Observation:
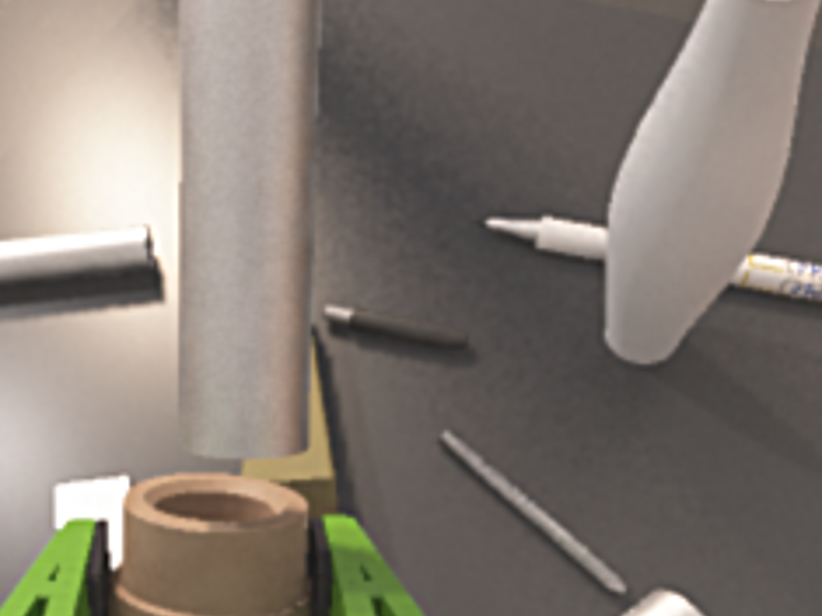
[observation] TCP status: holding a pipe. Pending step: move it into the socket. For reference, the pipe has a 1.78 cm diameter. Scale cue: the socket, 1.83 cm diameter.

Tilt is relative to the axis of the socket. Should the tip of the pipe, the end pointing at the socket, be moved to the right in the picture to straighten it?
No

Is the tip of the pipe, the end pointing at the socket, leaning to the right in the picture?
Yes

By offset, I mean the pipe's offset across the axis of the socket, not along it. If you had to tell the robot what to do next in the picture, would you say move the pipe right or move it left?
I'd say move it left.

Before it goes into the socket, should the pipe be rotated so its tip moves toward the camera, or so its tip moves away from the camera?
It should be rotated so its tip moves away from the camera.

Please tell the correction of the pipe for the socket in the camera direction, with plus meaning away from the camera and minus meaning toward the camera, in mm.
+9.2 mm

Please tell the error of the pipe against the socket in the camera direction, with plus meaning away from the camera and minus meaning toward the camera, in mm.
-9.2 mm
